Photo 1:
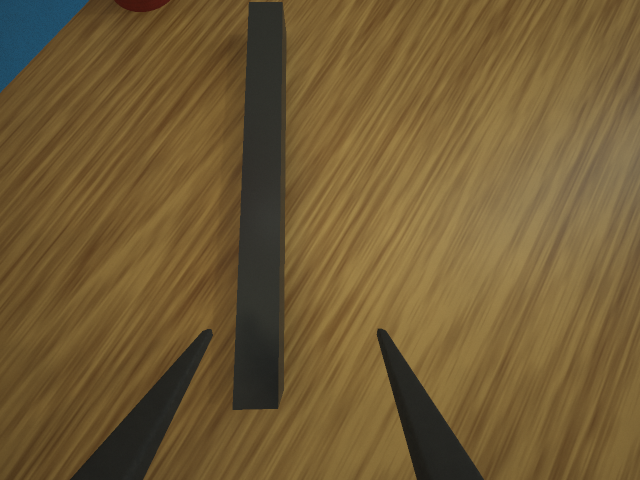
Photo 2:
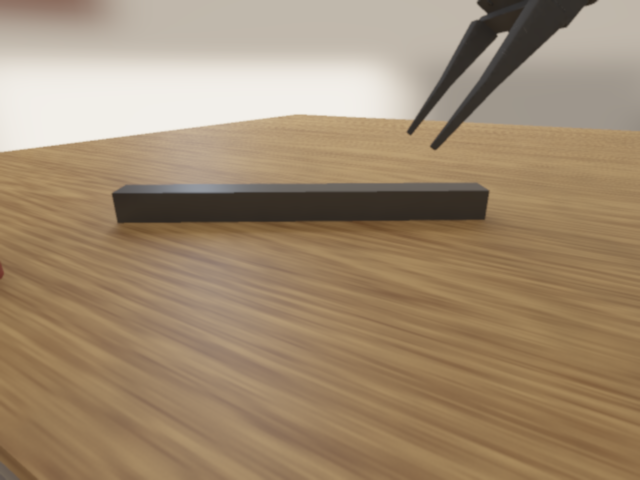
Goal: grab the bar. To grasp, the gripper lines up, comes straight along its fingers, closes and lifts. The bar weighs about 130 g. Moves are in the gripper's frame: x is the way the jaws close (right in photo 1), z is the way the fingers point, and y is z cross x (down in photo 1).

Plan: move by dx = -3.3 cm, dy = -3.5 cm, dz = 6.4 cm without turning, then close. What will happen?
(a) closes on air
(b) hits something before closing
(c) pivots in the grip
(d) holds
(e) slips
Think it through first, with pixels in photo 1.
Open fingertips: (187, 211) and (307, 212)
Their height above the table: 2.1 cm
Way in: clear.
The fingers overlap it by 0.4 cm from their tips.
Width at the pads: 2.4 cm
Once gripped, the pads press on it head-on.
Weight: about 130 g
Center of mass: (265, 182)
The pads can hold that.
Answer: d

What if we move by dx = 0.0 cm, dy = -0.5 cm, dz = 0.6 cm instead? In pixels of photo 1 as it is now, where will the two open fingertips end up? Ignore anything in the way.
(215, 314) and (375, 314)

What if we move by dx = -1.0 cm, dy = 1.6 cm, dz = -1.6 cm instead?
(179, 390) and (357, 389)

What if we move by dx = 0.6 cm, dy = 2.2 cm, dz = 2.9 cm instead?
(248, 323) and (373, 323)

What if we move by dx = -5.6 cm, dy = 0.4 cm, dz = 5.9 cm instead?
(163, 270) and (274, 270)

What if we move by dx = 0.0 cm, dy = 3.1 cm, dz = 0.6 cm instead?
(227, 366) and (368, 366)

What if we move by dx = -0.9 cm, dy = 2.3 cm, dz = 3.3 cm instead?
(225, 319) and (347, 318)

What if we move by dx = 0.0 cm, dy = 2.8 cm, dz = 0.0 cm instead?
(222, 374) and (371, 373)

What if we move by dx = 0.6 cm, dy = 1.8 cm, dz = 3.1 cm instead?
(247, 315) and (371, 314)
